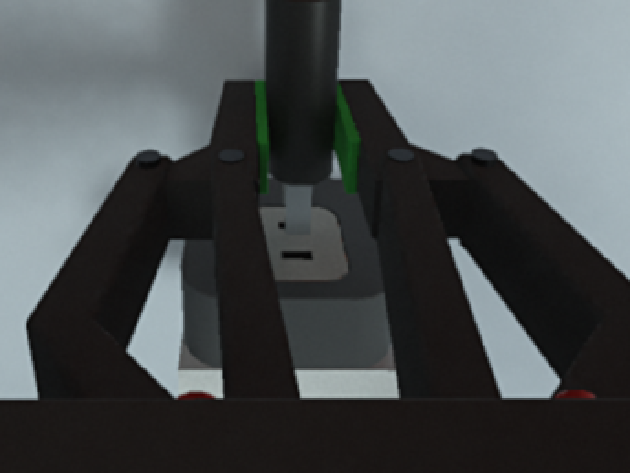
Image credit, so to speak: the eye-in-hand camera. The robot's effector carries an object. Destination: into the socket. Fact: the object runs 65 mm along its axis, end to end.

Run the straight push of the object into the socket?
Yes. It's lined up and straight, so guide it straight in.
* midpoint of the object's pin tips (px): (295, 218)
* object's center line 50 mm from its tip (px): (300, 37)
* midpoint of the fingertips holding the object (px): (296, 102)
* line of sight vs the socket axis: 53 degrees

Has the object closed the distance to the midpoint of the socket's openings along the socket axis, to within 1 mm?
no
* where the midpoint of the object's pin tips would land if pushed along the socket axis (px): (294, 240)
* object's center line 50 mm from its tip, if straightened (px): (302, 37)
